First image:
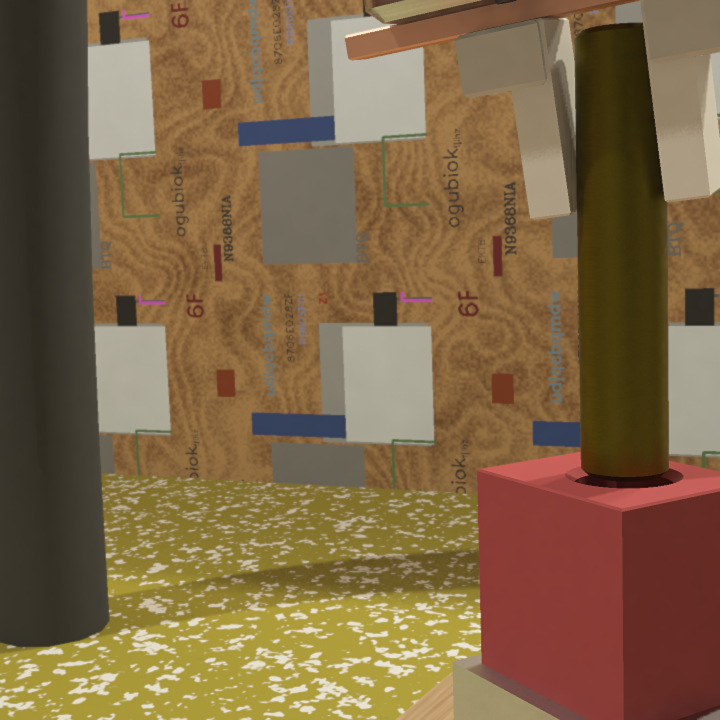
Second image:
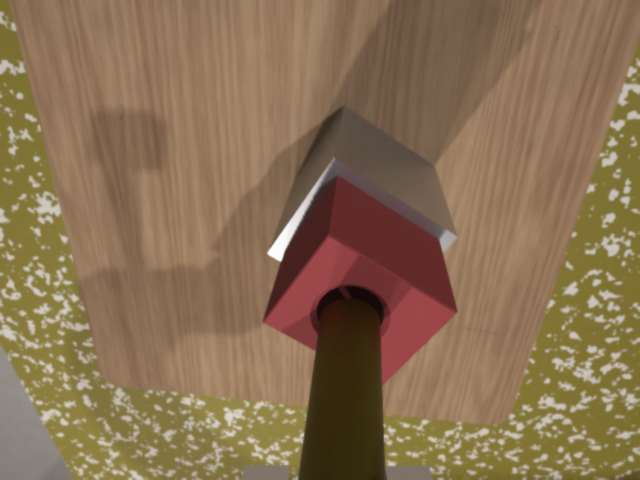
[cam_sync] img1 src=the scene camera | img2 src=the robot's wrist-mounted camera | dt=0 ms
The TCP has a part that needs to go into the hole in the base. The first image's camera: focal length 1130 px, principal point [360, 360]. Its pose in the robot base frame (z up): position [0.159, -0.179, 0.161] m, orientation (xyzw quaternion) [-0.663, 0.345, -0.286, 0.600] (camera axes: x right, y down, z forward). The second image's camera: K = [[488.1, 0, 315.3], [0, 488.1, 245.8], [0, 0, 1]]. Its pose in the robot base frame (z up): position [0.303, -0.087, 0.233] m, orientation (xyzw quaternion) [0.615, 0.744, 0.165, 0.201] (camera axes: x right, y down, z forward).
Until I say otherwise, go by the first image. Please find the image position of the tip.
[624, 473]

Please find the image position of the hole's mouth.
[623, 475]

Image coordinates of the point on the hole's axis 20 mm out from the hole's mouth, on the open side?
[623, 391]

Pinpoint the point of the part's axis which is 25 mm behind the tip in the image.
[623, 368]

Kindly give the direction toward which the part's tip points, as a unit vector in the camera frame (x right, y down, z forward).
[0.04, 0.99, 0.12]

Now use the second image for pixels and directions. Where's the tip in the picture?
[349, 320]

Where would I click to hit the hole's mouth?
[349, 317]

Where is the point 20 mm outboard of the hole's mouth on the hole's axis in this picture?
[347, 358]

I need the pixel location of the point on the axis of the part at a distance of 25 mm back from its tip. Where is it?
[347, 373]

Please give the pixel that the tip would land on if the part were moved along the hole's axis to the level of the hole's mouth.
[349, 320]

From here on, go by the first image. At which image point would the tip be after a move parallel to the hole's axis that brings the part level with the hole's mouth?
[624, 474]

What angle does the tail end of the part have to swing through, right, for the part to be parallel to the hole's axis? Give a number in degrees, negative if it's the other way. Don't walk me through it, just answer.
0

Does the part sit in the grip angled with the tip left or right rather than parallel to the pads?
Left

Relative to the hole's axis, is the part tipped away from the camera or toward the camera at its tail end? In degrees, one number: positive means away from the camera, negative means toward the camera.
0

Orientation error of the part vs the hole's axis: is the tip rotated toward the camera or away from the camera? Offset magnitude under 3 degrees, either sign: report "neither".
neither

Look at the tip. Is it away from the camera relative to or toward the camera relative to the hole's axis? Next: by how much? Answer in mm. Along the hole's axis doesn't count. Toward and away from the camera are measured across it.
1 mm away

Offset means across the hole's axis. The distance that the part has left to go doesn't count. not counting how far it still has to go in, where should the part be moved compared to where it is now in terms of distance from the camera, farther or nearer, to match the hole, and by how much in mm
nearer, 1 mm

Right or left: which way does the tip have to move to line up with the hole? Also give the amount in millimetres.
0 mm
